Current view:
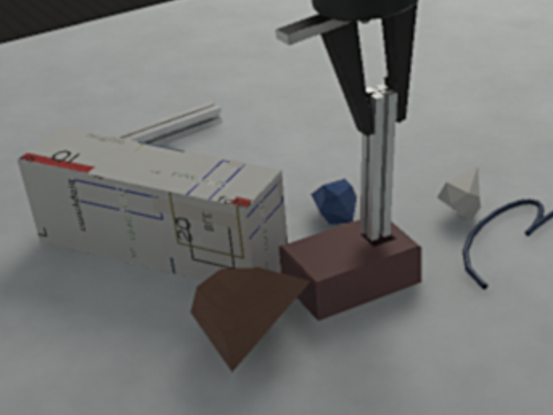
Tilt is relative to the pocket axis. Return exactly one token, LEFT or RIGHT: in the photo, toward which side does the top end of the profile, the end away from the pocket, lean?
RIGHT
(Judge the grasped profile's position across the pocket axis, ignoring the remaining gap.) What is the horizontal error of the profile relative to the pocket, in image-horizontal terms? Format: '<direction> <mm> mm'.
left 2 mm
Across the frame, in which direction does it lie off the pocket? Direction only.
left
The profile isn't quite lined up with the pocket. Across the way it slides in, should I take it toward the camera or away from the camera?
away
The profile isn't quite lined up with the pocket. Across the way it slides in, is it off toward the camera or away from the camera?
toward
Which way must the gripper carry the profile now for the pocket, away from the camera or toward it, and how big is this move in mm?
Away from the camera, 6 mm.
